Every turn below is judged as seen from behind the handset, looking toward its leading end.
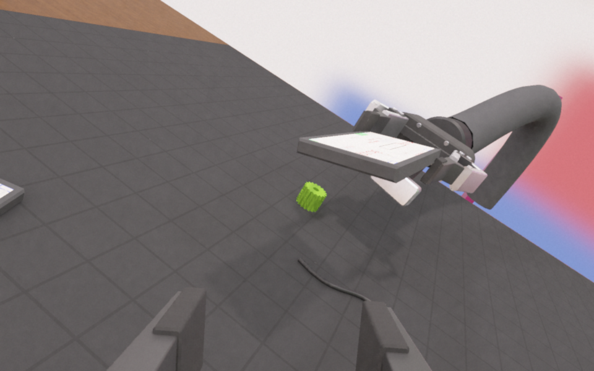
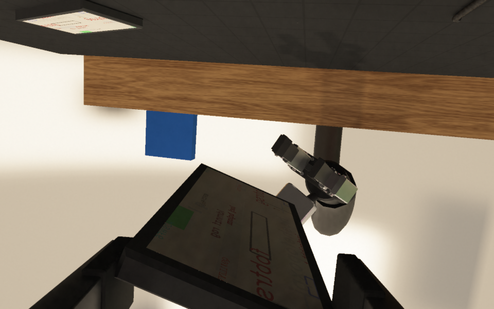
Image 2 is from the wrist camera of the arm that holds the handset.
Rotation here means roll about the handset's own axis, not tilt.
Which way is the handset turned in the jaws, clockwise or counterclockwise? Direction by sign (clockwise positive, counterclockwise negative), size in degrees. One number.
20
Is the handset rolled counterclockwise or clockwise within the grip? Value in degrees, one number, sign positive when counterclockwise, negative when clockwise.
-20
